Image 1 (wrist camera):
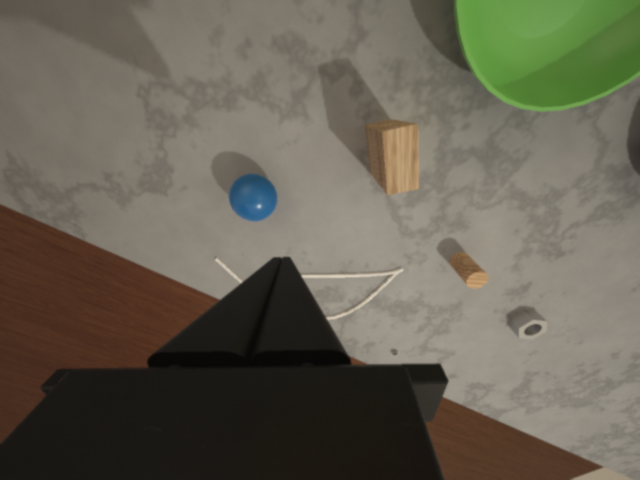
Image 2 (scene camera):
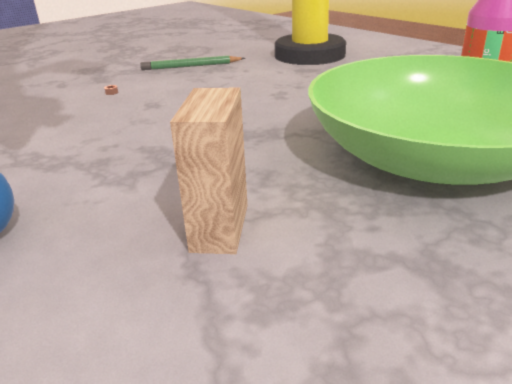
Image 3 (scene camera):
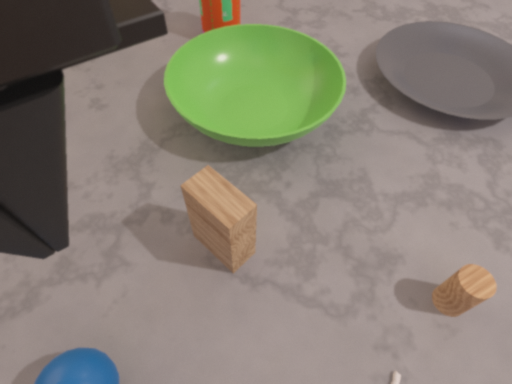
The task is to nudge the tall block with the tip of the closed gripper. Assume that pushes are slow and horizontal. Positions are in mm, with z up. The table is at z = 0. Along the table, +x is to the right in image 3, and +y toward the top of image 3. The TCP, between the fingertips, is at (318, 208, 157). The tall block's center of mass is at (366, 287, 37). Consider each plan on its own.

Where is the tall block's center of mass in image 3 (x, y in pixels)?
(221, 222)

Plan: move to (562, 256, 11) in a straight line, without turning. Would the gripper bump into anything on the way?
Yes

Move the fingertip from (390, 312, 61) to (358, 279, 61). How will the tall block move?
It starts to tip over.
